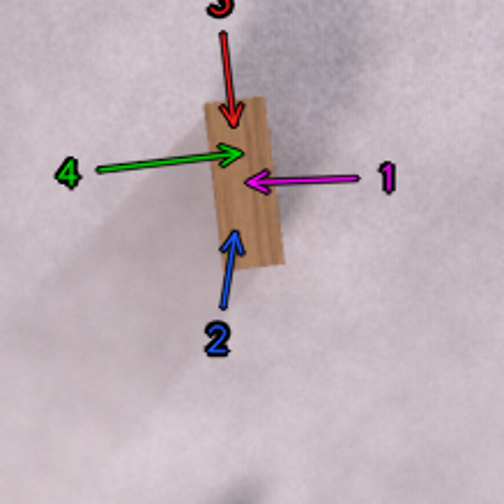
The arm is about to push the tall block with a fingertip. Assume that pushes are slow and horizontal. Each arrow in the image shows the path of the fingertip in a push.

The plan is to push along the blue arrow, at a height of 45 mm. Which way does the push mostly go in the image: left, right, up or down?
up

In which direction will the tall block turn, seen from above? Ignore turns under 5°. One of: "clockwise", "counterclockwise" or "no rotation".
no rotation
